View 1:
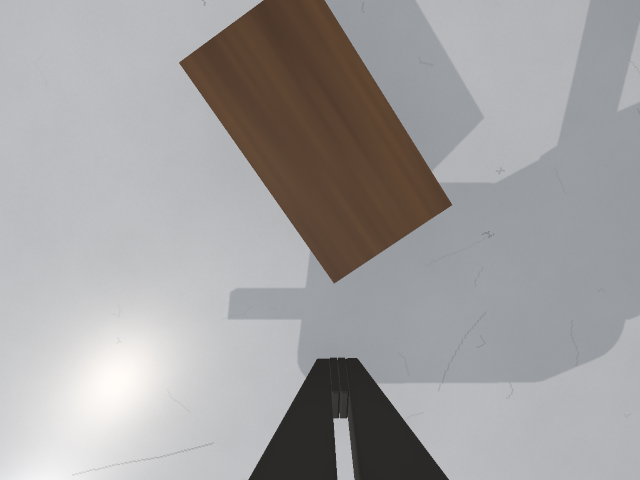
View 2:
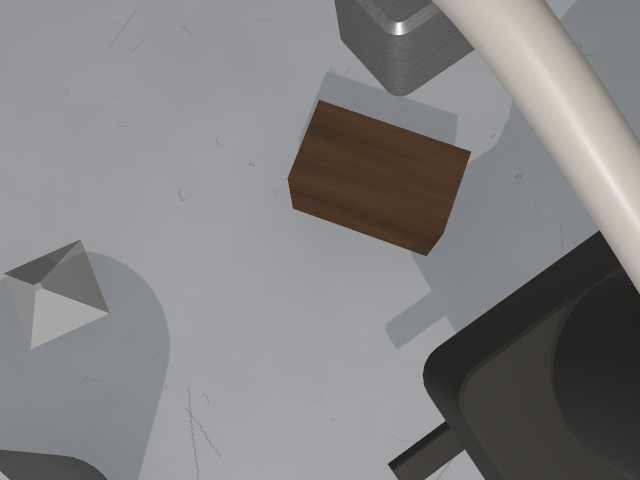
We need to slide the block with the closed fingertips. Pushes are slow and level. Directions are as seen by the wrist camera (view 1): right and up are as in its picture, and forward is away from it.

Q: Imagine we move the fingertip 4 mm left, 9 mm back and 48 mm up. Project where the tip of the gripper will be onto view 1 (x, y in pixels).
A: [325, 224]

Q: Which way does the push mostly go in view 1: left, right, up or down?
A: up

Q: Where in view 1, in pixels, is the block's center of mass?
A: [318, 141]

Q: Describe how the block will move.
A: It slides along with almost no turn.
